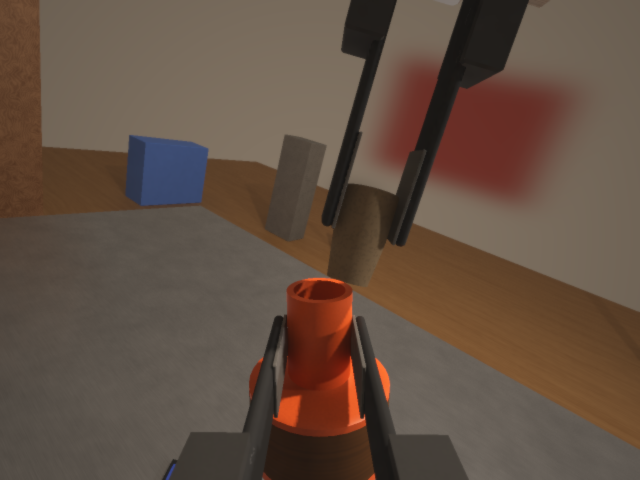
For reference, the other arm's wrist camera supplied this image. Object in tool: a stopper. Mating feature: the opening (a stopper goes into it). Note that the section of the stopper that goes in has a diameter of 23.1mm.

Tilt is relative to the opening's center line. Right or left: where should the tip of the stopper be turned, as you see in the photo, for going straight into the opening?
right
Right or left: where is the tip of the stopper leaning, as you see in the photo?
left
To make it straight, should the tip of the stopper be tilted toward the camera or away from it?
The tip should be tilted 14° away from the camera.
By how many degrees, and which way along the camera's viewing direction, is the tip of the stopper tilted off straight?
14° toward the camera
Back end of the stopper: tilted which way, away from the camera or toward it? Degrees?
Away from the camera, 14°
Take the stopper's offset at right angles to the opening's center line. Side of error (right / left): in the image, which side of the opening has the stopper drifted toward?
Right
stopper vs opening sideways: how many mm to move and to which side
12.0 mm, left
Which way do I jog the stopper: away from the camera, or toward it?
away
